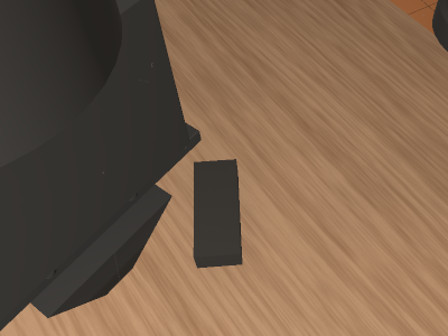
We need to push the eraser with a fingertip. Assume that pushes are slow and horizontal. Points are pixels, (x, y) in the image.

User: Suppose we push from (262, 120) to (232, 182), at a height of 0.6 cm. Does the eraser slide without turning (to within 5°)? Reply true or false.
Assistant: true
